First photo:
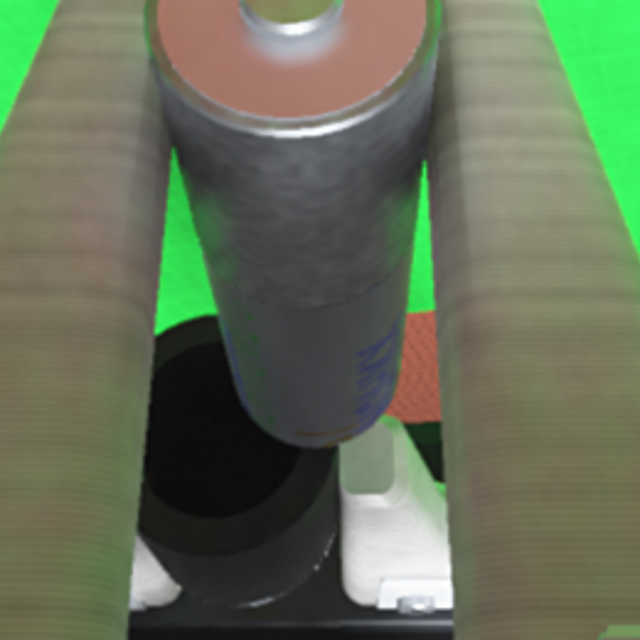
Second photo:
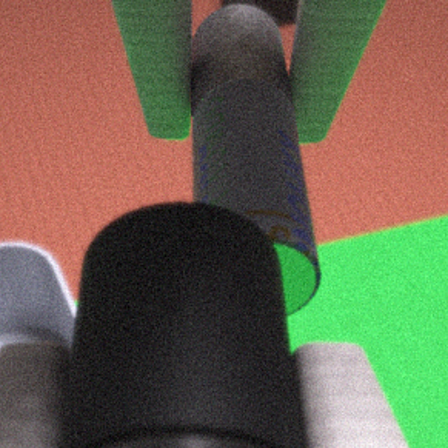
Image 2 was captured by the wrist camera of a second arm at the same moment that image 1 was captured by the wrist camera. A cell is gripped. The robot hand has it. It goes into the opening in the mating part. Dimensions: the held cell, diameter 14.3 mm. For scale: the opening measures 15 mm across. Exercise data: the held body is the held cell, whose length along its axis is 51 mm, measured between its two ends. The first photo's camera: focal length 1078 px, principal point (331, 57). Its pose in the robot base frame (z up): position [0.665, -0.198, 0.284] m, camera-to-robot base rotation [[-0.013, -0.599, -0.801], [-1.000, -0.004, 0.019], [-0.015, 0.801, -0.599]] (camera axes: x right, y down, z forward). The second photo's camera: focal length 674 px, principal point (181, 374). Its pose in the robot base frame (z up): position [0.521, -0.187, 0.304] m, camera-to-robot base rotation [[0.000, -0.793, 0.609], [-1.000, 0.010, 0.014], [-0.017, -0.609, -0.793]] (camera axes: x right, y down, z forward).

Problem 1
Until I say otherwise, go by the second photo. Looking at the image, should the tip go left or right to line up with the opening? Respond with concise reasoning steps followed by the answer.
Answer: Tip at (257, 285), opening at (181, 277)
Gap along the axis ≈ 2.9 mm
Pushed straight in, it lands at (259, 305)
Its miss has a component of 76.8 px right
Scale that way ≈ 9.37 px/mm
Offset = 76.8 / 9.37 = 8.2 mm
Answer: Left
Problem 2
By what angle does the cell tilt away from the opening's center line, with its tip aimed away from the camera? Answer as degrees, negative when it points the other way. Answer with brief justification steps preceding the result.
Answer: Tip at (257, 285)
50 mm back along its center line: (236, 50)
If it were straight, that would be at (236, 50)
The difference has a component of 0.0 px closer to the camera
At about 6.26 px/mm, that's 0.0 / 6.26 = 0.0 mm
Its back end leans asin(0.0 / 50) = 0° that way
Answer: 0
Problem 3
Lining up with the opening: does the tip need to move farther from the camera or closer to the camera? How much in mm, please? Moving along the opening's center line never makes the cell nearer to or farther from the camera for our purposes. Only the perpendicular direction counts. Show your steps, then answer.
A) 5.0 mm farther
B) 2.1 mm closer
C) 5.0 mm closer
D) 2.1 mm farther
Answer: The second photo: tip at (257, 285), opening at (181, 277)
The first photo: tip at (317, 363), opening at (217, 425)
Let g be the gap along the axis, d the offset away from the second photo's camera, and s the offset to the right in the second photo
s ≈ 8.2 mm
In the second photo it looks -0.9 mm out along the axis: 0.72 g - 0.69 d + 0.06 s = -0.9
In the first photo it looks 1.7 mm out along the axis: 0.3 g + 0.85 d - 0.42 s = 1.7
Solving: g = 2.9 mm, d = 5.0 mm
Answer: C
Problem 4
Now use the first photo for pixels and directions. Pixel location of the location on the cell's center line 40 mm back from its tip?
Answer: (299, 115)
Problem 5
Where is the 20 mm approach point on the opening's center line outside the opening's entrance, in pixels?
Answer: (189, 341)
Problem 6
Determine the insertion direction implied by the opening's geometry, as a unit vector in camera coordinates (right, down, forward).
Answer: [0.01, 0.58, 0.82]
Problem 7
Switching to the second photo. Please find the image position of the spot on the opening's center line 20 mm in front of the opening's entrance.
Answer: (181, 158)
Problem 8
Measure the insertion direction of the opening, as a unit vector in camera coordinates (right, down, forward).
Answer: [0.00, 0.81, -0.59]
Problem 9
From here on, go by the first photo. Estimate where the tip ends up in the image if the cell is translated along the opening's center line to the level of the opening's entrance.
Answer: (317, 374)
